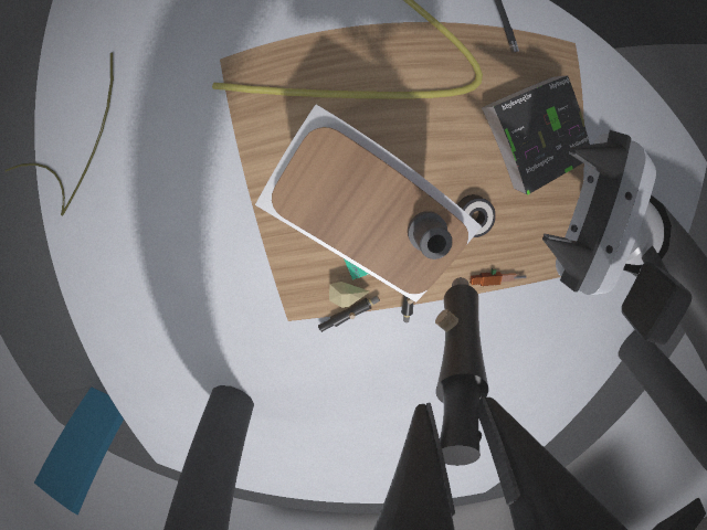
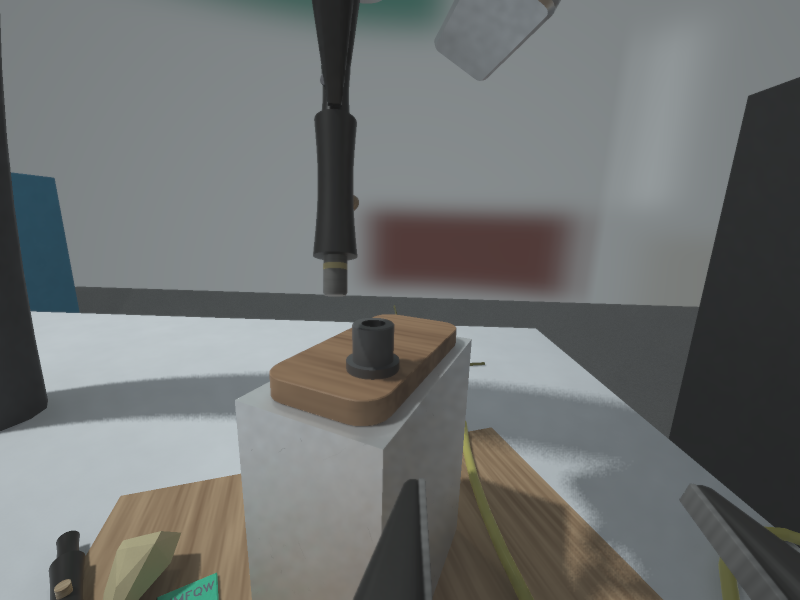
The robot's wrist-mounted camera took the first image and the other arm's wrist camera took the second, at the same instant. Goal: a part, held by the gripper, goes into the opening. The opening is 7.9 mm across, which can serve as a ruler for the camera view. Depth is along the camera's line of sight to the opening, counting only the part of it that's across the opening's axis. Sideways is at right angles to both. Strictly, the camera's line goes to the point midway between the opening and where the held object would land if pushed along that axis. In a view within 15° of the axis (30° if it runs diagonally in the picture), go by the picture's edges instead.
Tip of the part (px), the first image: (460, 284)
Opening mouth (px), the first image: (436, 244)
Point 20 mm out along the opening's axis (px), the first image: (453, 267)
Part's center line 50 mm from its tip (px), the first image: (462, 383)
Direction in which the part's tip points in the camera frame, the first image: [0.32, -0.43, 0.84]
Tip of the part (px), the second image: (335, 295)
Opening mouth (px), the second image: (373, 323)
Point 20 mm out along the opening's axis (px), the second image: (374, 261)
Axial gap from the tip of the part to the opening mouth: 11.1 mm
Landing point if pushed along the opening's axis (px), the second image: (335, 332)
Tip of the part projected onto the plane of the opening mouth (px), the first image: (451, 270)
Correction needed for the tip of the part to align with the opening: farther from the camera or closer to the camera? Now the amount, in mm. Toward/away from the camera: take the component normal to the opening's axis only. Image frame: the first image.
Closer, 14.4 mm
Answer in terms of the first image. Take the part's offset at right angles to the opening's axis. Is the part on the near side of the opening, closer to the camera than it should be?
No
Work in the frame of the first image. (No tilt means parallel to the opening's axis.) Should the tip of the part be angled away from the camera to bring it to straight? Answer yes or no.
no
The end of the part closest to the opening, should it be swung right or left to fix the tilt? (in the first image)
It should be swung left.
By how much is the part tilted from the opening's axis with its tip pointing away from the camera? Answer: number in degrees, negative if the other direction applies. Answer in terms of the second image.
-18
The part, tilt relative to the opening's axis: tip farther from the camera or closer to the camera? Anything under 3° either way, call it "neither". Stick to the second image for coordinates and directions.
Closer
